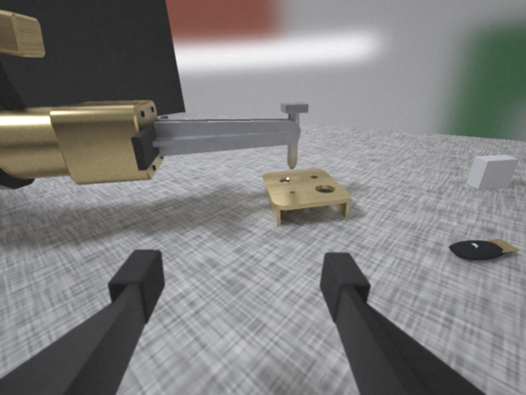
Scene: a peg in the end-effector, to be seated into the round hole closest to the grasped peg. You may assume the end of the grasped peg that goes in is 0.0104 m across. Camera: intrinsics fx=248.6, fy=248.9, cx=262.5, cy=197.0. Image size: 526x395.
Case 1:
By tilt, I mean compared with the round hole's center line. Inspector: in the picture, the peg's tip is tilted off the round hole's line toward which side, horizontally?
Left

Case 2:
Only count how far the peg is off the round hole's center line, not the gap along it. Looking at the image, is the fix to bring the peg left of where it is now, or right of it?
The fix is to bring it left.

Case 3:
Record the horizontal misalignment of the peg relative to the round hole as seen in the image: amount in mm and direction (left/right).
6.9 mm right

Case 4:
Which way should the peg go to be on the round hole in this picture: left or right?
left
